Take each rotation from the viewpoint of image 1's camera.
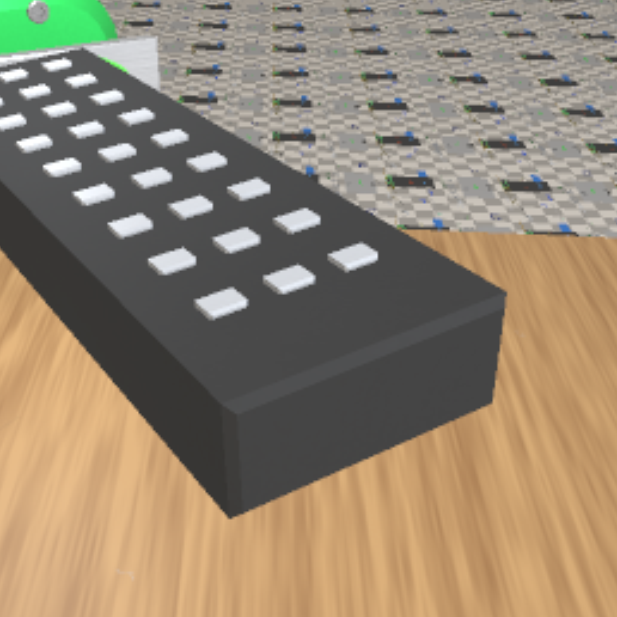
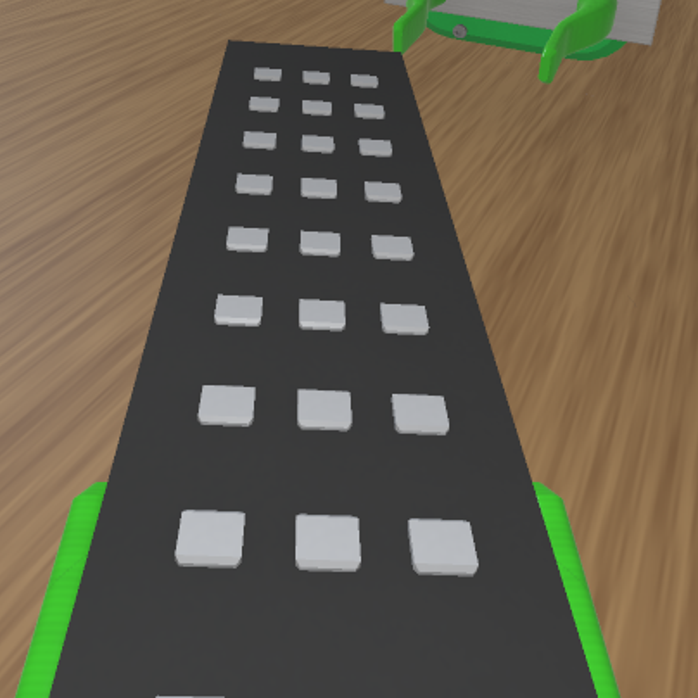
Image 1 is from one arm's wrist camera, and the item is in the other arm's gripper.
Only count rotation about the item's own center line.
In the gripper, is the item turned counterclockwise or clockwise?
Counterclockwise
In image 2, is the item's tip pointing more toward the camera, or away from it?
Away
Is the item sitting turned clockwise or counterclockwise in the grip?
Counterclockwise
